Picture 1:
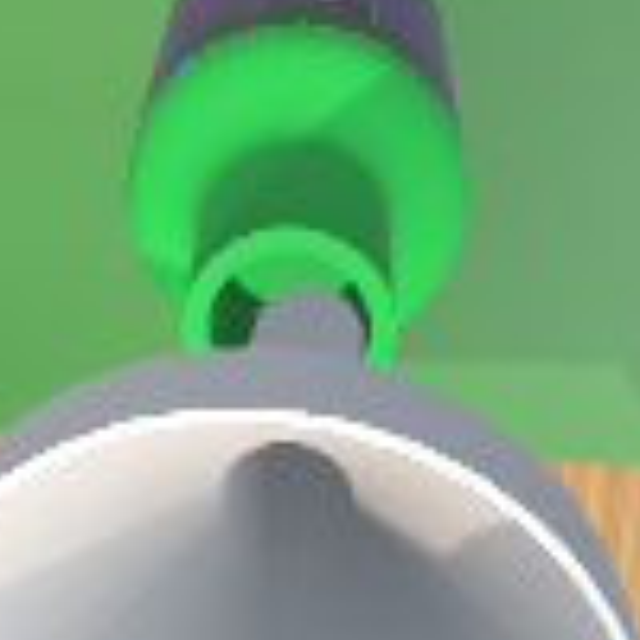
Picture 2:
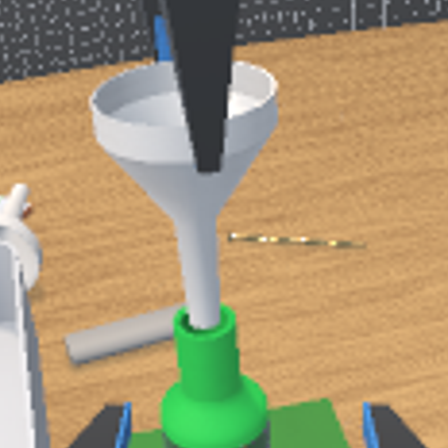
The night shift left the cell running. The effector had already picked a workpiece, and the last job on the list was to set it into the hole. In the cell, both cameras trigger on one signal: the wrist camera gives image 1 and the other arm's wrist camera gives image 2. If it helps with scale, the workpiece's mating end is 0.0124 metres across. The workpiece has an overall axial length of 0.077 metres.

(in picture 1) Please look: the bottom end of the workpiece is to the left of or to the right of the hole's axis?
Right
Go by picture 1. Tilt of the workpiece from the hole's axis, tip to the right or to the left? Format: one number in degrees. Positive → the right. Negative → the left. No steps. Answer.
2
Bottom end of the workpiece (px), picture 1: [308, 335]
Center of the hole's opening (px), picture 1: [289, 328]
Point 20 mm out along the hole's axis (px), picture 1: [284, 414]
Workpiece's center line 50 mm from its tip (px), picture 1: [276, 581]
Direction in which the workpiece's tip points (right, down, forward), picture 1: [0.07, -0.33, 0.94]
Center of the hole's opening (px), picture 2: [204, 319]
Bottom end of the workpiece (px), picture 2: [205, 319]
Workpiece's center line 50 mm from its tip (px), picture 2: [191, 177]
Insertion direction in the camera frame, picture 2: [0.05, 0.83, 0.56]
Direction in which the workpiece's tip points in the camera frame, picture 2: [0.06, 0.85, 0.53]
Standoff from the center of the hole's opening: 2 mm
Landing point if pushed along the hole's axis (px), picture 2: [205, 323]
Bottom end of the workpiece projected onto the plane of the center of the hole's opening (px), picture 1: [308, 328]
